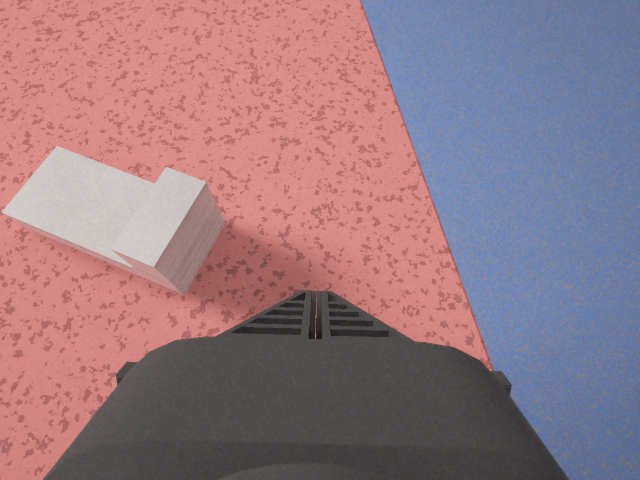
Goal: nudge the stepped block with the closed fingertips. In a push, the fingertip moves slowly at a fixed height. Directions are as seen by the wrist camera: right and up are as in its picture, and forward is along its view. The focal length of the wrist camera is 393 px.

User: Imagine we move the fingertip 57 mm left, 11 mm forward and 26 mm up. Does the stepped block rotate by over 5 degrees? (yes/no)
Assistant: no

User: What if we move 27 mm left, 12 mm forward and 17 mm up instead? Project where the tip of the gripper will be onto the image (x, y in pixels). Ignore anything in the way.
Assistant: [250, 250]
